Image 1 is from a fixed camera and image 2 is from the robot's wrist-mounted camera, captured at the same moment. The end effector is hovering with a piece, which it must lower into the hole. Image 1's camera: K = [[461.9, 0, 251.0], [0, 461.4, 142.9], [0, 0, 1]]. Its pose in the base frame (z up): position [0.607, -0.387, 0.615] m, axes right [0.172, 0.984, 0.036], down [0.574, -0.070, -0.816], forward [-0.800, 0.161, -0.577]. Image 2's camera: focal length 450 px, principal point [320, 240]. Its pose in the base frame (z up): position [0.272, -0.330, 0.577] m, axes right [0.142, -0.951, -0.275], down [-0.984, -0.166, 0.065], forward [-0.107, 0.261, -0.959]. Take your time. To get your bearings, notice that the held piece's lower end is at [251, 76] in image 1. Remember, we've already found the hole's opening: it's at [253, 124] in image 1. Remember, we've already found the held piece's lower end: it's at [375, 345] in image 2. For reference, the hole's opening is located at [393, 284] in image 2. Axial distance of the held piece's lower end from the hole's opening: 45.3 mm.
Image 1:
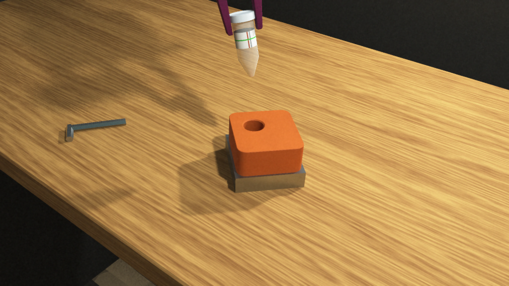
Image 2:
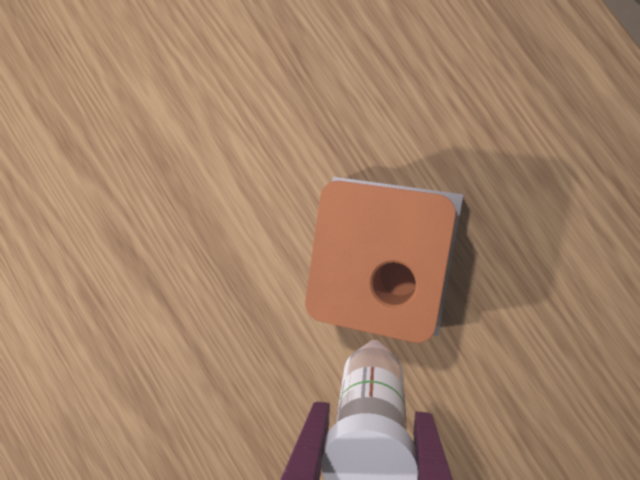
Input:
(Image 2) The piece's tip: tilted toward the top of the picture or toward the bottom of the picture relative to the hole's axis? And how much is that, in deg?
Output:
Up, 13.5°
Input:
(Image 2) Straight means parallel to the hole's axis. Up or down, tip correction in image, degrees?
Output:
Down 13.5°
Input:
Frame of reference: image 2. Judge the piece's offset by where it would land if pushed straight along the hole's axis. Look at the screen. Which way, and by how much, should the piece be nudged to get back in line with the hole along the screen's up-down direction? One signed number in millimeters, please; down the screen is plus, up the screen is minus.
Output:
-15.9 mm
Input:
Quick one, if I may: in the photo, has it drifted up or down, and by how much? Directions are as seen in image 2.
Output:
Down, 15.9 mm
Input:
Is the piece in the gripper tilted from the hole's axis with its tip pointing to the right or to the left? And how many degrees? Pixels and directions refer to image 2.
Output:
Left, 7.4°
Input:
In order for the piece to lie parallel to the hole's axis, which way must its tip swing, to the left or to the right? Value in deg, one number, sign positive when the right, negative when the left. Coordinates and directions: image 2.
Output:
+7.4
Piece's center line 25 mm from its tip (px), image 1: [247, 50]
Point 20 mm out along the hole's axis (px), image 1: [254, 107]
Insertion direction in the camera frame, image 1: [-0.04, 0.82, 0.58]
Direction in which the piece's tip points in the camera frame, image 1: [0.16, 0.90, 0.41]
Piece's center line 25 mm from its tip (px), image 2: [372, 386]
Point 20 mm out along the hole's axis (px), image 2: [388, 291]
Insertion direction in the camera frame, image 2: [0.27, -0.07, 0.96]
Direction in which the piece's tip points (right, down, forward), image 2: [0.14, -0.30, 0.94]
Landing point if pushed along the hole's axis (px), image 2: [390, 317]
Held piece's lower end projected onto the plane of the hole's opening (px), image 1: [249, 116]
